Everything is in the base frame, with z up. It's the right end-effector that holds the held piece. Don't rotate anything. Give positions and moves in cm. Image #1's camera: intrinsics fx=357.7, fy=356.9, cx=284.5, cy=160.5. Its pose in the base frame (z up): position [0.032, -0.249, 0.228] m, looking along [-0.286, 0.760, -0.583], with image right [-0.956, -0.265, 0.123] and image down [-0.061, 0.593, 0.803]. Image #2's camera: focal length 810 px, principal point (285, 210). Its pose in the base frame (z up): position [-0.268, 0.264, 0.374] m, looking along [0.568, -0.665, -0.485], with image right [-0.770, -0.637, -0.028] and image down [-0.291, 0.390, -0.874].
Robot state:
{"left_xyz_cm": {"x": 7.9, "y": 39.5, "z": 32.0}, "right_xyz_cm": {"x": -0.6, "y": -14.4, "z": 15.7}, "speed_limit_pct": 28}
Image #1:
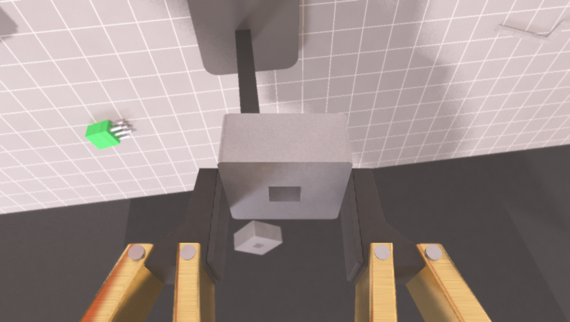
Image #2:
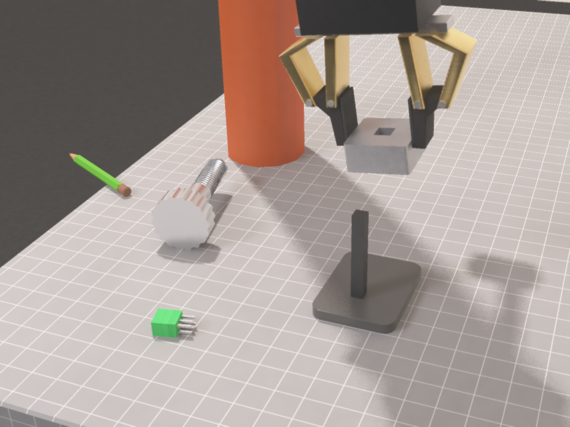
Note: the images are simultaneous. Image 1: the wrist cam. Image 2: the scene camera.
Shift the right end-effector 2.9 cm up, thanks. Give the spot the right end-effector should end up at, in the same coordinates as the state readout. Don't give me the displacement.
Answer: {"x": -0.6, "y": -14.4, "z": 18.6}
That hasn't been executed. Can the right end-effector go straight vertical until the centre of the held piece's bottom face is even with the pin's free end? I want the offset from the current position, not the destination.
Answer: {"x": 0.0, "y": 0.0, "z": -3.4}
